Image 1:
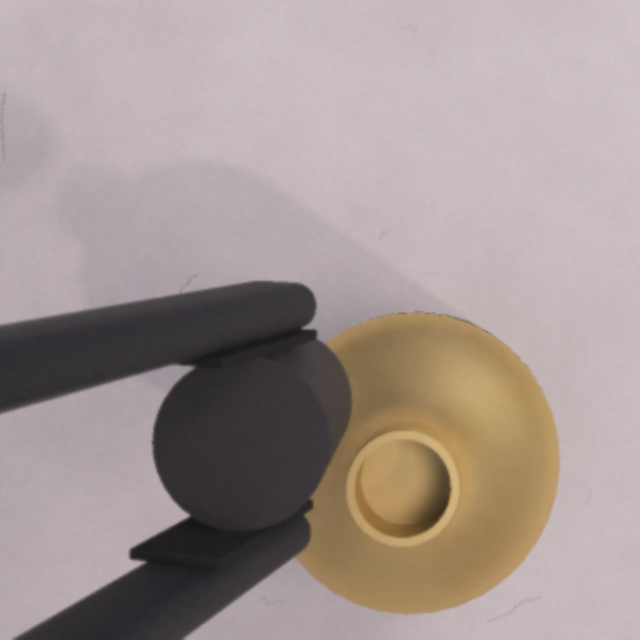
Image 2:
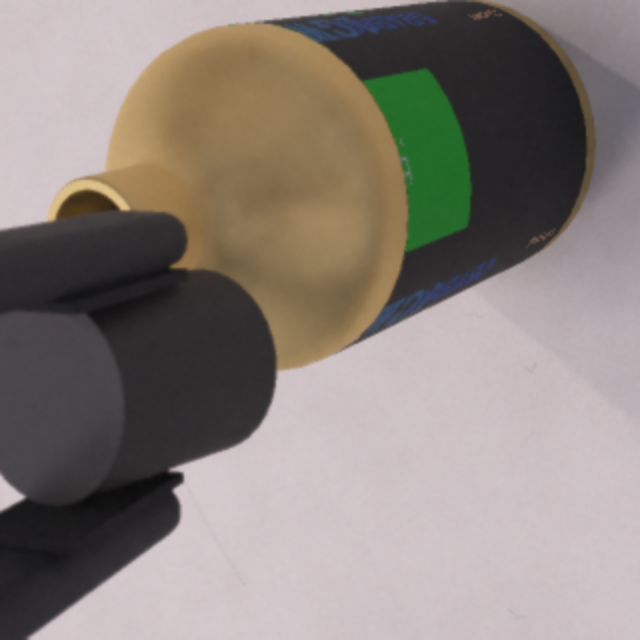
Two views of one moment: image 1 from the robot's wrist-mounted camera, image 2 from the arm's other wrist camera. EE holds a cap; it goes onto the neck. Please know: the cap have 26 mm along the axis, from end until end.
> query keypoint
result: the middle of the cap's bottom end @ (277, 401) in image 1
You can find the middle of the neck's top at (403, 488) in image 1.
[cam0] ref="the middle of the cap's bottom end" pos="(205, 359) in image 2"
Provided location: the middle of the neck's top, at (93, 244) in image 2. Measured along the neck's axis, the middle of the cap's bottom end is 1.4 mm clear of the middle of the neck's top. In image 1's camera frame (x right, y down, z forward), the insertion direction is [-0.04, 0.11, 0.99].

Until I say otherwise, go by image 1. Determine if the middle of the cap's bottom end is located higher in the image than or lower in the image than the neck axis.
Higher
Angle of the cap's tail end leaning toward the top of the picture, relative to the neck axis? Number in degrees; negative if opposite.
-7
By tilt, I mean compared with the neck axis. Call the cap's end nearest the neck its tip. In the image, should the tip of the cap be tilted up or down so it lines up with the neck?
down
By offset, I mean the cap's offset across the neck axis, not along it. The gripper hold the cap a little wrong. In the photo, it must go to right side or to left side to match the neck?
Right side
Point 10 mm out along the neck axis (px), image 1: (399, 499)
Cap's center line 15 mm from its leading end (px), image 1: (257, 424)
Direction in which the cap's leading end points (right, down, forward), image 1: [-0.03, -0.01, 1.00]
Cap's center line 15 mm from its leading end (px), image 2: (117, 381)
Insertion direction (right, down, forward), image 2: [0.51, -0.12, 0.85]
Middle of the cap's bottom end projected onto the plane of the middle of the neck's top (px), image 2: (213, 356)
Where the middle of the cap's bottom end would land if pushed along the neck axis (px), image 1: (279, 400)
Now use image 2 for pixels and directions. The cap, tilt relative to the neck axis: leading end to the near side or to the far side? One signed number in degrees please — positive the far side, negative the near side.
+3
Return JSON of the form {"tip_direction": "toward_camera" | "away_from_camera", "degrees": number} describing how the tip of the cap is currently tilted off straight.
{"tip_direction": "away_from_camera", "degrees": 3}
